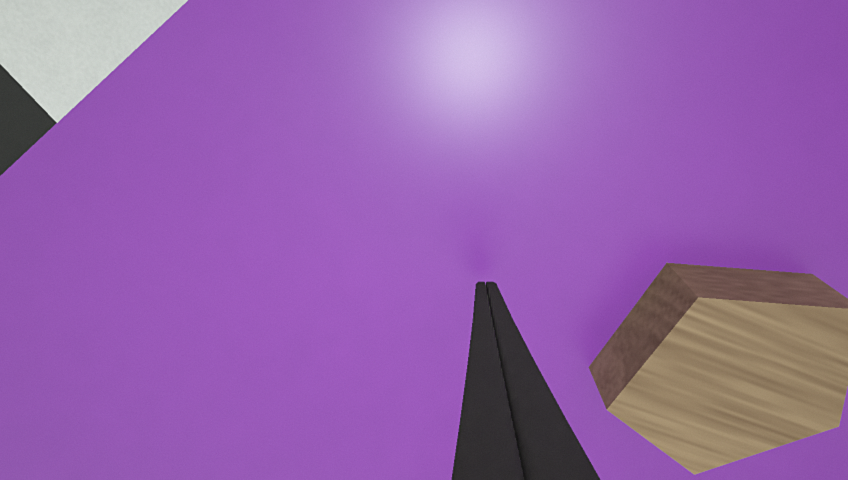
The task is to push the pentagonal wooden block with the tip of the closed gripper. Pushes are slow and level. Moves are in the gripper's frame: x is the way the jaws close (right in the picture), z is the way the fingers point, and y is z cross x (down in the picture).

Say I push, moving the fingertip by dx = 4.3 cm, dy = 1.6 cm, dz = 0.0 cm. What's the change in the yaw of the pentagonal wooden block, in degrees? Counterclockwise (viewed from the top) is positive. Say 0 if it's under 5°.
0

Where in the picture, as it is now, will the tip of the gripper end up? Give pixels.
(664, 344)

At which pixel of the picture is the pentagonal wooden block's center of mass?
(720, 367)

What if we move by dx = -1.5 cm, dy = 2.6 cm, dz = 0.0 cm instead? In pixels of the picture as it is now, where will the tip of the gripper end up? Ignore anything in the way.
(422, 377)
